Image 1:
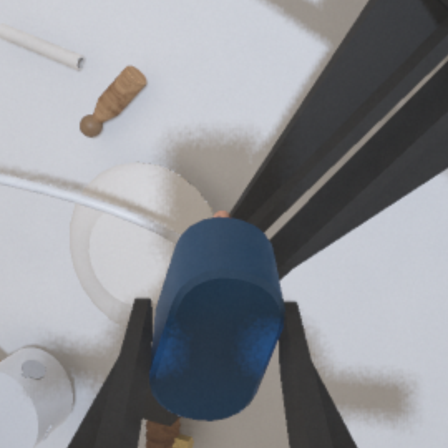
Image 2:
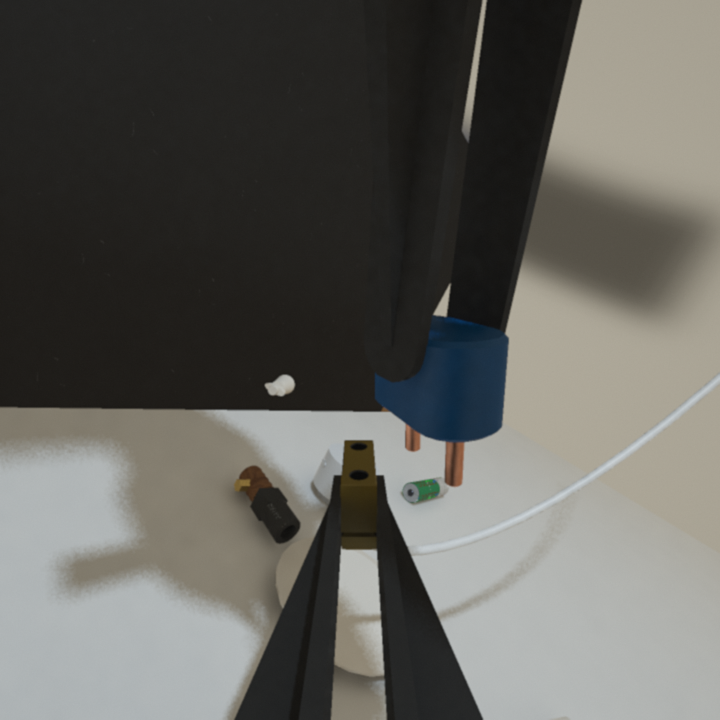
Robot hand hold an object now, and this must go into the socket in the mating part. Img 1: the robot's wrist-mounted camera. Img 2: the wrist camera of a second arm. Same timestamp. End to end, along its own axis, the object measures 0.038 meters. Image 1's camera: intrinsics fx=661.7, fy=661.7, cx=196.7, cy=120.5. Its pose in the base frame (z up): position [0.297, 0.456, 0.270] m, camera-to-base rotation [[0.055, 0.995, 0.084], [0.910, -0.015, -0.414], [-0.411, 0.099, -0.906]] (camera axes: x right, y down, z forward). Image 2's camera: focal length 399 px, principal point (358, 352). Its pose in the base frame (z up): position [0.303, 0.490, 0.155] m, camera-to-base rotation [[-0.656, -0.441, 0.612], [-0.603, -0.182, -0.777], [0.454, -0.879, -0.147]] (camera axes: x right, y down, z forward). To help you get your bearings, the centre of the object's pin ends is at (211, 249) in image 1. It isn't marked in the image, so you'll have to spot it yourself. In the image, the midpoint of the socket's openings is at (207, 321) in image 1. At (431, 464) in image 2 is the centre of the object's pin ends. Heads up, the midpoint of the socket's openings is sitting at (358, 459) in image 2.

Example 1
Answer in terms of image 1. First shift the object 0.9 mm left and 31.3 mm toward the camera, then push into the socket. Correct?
Not yet. That move goes the wrong way. Turn the object 24° clockwise, as seen from its tail end. Shift the object 0.9 mm left and 31.3 mm away from the camera. Then guide it straight in.

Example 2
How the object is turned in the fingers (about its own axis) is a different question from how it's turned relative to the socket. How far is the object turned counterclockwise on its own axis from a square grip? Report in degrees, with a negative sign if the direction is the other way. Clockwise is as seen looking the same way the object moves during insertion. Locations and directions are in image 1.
-16

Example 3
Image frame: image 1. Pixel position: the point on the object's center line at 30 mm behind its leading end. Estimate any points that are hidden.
(215, 328)

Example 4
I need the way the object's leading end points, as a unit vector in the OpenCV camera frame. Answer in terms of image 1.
[-0.01, -0.36, 0.93]

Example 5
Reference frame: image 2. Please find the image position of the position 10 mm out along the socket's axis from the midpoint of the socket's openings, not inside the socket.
(358, 431)

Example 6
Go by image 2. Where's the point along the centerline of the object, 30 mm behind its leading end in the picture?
(434, 356)

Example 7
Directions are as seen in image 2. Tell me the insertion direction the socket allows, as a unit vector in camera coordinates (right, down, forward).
[0.00, 0.97, 0.24]

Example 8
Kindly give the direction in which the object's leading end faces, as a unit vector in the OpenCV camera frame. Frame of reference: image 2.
[0.02, 0.97, 0.26]

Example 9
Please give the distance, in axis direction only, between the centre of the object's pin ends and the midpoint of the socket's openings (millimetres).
12.0 mm

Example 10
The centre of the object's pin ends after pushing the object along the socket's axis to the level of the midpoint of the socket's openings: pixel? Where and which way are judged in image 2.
(429, 504)

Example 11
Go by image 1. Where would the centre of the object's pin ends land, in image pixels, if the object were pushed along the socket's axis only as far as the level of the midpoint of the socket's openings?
(211, 225)

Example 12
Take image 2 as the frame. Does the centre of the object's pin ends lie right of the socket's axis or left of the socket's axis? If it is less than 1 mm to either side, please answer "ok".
right

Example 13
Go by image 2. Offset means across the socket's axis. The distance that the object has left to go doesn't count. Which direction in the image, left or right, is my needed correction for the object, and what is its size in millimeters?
Left, 21.4 mm

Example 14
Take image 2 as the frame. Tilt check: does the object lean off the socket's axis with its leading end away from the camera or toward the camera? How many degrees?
away, 1°

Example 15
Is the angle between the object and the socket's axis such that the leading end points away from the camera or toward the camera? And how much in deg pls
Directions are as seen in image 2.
away, 1°

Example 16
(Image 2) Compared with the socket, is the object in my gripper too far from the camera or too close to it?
It's too close to the camera.

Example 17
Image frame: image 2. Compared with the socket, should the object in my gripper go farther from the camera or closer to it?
It should go farther from the camera.
